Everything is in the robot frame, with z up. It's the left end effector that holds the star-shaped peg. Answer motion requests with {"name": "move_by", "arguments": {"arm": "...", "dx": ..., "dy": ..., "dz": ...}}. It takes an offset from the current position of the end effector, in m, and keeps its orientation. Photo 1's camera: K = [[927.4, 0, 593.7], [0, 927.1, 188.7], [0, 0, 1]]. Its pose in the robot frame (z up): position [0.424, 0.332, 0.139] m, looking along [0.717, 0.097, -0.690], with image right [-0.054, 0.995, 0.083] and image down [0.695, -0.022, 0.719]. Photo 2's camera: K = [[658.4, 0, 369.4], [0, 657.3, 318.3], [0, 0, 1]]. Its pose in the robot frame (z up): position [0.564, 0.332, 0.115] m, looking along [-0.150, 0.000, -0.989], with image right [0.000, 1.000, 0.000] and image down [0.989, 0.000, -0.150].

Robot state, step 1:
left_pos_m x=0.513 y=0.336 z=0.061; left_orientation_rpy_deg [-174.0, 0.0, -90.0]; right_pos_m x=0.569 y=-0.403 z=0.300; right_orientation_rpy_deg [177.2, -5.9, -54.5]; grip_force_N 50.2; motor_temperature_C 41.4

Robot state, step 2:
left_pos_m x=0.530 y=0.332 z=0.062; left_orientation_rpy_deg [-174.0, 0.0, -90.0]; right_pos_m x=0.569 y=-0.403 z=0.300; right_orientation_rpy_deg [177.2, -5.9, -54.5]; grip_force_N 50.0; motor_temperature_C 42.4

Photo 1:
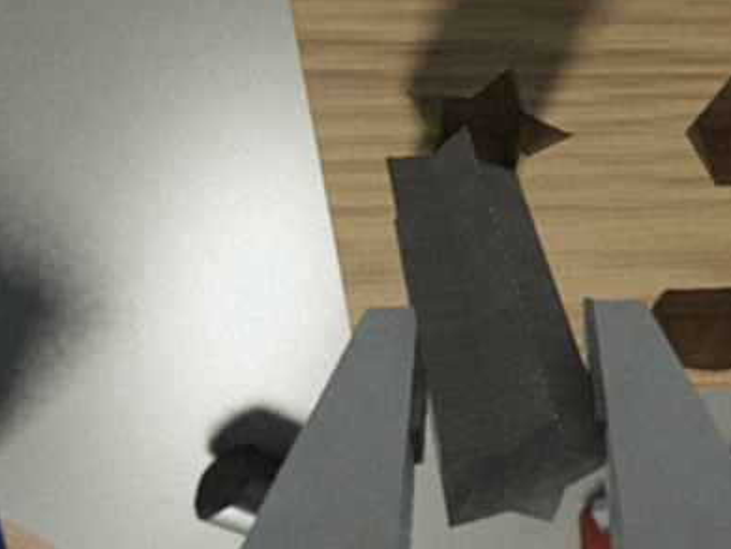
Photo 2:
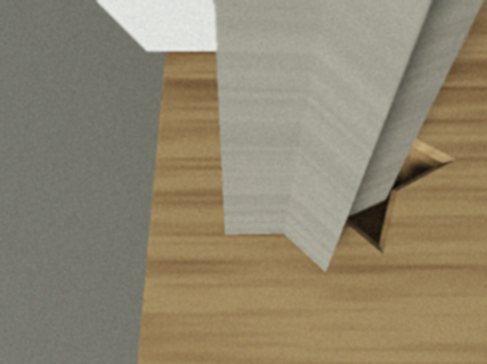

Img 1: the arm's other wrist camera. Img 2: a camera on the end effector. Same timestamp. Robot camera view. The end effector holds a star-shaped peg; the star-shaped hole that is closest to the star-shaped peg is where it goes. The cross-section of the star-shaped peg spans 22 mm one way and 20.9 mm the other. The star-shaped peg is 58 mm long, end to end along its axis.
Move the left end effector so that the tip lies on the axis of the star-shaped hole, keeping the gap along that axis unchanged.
{"name": "move_by", "arguments": {"arm": "left", "dx": -0.007, "dy": 0.006, "dz": -0.001}}

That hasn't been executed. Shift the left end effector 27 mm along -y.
{"name": "move_by", "arguments": {"arm": "left", "dx": 0.000, "dy": -0.027, "dz": 0.000}}
